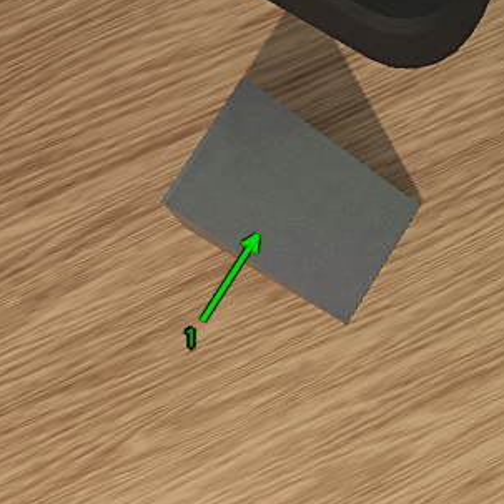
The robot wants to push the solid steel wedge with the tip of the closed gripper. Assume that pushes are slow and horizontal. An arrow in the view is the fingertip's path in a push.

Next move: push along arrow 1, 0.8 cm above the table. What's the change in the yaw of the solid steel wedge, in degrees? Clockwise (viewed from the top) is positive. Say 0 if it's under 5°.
0
